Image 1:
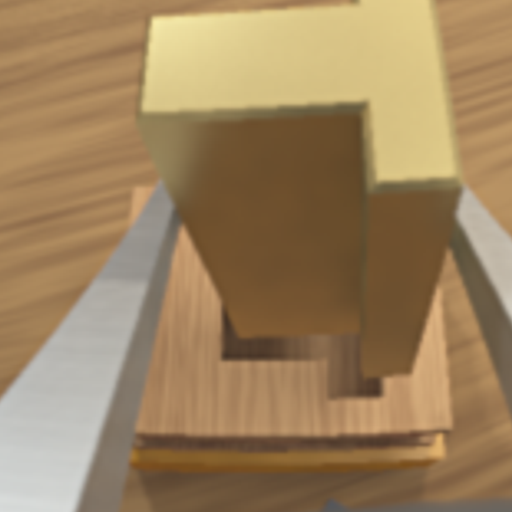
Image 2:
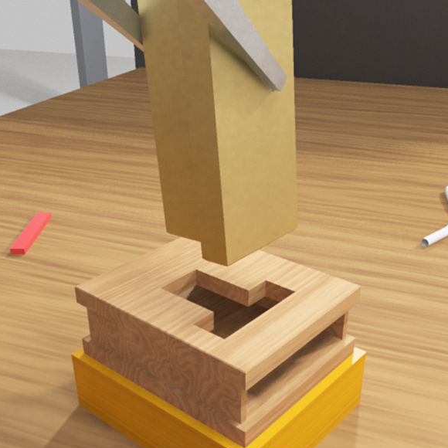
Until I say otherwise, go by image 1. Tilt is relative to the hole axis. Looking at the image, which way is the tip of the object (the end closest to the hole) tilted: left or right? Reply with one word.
right
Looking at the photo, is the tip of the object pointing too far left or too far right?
It's pointing too far right.
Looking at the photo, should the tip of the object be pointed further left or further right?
It should be pointed further left.
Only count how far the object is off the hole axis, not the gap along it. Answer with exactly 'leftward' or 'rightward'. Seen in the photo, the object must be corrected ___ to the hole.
leftward
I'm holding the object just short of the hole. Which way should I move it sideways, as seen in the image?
Left.
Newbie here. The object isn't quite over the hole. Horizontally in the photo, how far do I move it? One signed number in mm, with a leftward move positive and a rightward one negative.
+4.9 mm
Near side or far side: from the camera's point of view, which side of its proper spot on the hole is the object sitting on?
Near side
